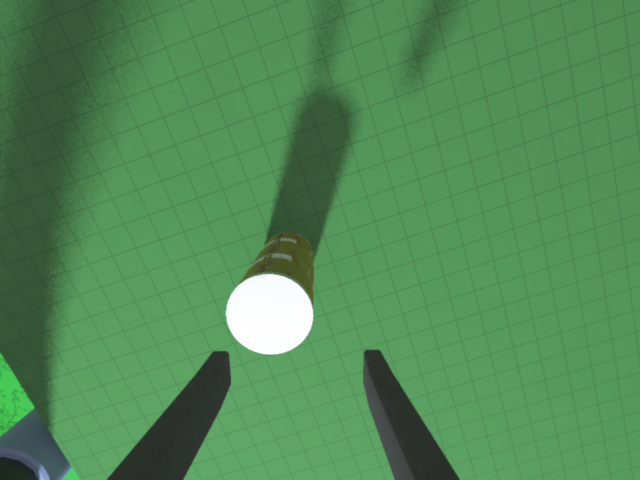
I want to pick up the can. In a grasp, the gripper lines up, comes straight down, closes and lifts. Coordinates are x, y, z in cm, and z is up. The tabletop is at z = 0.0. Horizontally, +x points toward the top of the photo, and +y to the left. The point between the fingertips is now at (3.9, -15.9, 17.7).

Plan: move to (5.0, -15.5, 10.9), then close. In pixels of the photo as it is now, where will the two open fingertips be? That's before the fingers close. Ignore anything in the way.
(249, 294) and (343, 293)

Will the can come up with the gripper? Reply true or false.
false

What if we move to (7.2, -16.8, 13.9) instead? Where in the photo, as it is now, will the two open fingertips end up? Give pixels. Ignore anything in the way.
(260, 279) and (371, 278)

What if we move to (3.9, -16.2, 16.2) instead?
(243, 351) and (364, 350)

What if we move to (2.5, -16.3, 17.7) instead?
(240, 394) and (370, 393)
